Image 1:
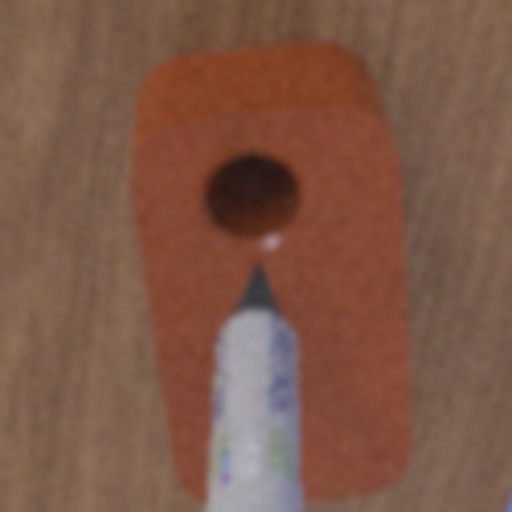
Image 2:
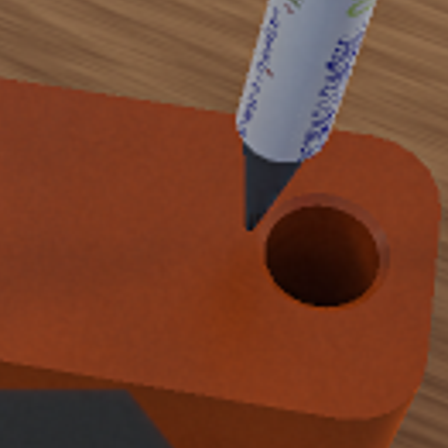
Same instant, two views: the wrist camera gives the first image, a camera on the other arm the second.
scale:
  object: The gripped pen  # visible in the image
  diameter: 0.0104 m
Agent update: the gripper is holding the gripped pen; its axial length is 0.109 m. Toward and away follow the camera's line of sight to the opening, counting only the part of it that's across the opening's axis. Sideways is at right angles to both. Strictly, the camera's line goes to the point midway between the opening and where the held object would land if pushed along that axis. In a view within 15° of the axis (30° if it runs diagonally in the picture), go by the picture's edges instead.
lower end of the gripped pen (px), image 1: [258, 266]
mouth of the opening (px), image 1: [253, 200]
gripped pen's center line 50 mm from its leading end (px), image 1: [255, 462]
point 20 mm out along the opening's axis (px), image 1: [259, 265]
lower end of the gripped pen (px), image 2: [249, 227]
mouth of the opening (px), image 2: [323, 251]
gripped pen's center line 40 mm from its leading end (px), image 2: [310, 35]
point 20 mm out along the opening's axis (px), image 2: [352, 170]
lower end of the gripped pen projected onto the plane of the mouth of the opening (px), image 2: [246, 237]
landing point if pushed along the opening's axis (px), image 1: [257, 258]

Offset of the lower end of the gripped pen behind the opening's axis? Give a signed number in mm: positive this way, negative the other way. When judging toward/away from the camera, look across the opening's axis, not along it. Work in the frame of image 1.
9.4

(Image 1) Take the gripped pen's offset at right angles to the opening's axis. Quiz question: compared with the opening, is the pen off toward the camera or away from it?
Away from it

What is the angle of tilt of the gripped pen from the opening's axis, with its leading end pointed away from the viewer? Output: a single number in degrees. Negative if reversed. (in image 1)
1.0
